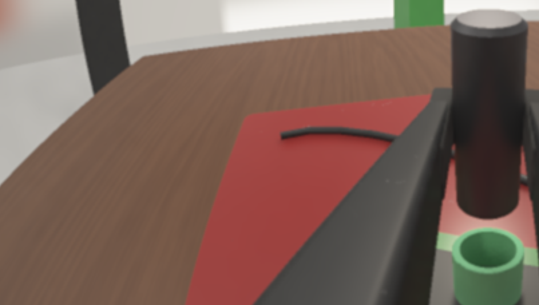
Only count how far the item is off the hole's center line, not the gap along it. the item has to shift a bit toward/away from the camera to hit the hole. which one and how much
away, 4.9 mm
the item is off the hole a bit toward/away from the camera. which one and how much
toward, 4.9 mm
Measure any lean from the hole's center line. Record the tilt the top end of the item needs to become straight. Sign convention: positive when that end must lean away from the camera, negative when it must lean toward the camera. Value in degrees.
6°
